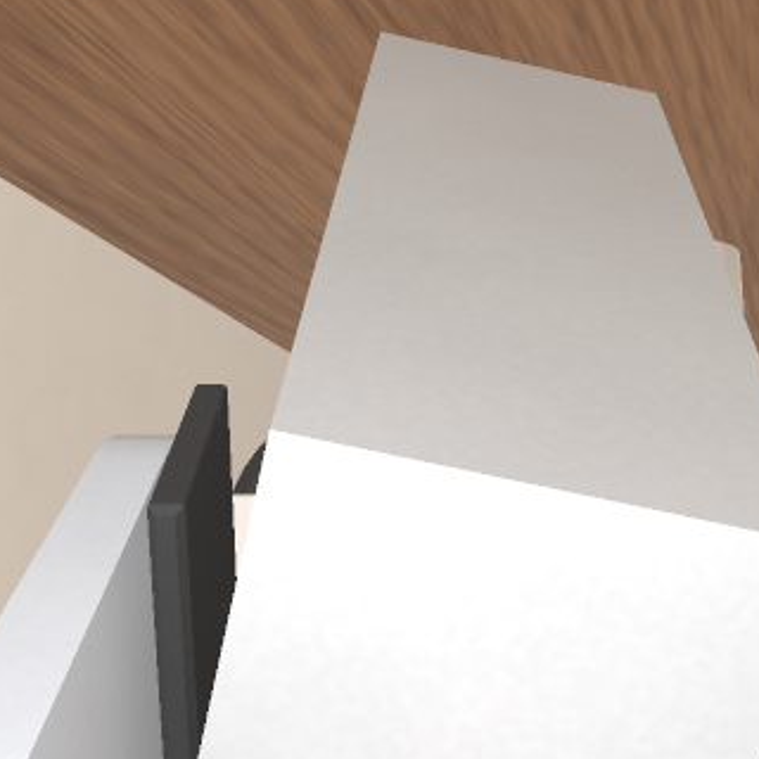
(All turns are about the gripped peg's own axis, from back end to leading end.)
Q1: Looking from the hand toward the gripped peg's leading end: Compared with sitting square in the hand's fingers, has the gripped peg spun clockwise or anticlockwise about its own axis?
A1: Clockwise

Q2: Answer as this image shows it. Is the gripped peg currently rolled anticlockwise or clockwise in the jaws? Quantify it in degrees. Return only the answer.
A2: 13° clockwise

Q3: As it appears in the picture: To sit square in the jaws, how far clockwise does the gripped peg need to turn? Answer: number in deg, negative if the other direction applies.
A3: -13

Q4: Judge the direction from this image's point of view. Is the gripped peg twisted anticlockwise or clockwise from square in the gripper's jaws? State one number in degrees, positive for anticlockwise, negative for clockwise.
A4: -13
